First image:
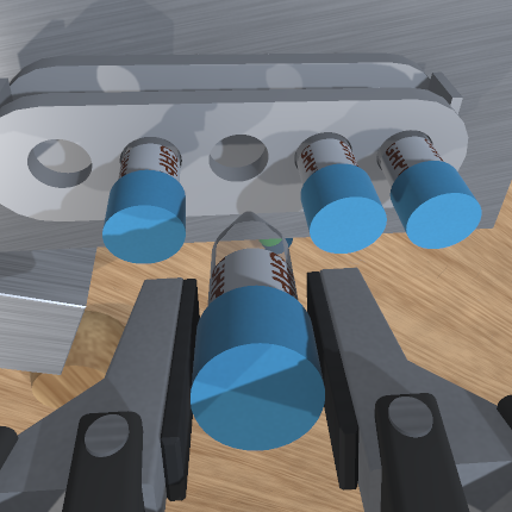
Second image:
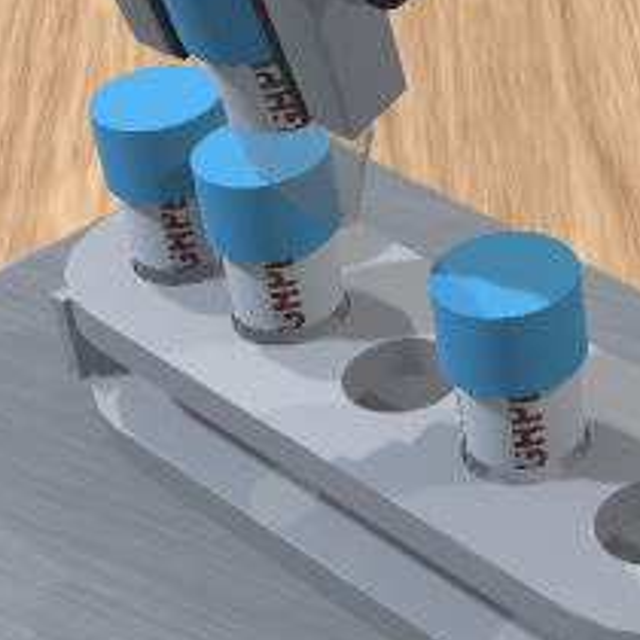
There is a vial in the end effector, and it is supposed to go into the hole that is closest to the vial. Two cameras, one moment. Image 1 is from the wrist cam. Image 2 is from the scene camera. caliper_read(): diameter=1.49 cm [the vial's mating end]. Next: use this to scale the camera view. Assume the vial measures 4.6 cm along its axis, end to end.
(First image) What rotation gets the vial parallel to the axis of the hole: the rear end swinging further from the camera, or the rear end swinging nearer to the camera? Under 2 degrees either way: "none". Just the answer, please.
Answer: further
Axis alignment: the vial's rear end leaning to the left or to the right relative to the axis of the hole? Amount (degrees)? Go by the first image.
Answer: left, 3 degrees
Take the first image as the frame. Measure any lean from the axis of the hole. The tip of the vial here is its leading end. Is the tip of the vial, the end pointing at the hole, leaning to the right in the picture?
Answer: Yes
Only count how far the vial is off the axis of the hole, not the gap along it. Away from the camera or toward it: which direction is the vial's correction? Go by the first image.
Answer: Away from the camera.
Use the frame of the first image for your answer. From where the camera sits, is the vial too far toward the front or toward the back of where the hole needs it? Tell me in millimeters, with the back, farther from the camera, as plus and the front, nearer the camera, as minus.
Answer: -5.4 mm
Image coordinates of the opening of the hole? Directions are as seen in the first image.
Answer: (238, 158)
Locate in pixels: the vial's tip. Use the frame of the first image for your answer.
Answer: (248, 218)
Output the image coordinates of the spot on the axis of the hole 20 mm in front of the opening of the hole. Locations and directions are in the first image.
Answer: (246, 213)
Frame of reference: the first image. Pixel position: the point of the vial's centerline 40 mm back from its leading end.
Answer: (256, 365)
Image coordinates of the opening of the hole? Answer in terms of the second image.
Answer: (402, 374)
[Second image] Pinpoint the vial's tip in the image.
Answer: (342, 217)
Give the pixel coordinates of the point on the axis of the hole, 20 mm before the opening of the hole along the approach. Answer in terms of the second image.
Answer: (382, 246)
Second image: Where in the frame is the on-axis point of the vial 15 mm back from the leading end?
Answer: (307, 131)
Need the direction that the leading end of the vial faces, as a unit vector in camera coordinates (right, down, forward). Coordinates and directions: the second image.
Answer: [0.17, 0.67, 0.72]
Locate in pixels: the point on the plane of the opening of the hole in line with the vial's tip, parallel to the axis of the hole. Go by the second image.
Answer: (373, 396)
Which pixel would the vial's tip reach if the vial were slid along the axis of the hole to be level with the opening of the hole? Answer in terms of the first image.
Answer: (238, 142)
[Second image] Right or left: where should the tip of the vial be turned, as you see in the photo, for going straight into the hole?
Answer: left
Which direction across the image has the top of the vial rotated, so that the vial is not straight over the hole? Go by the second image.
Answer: Left
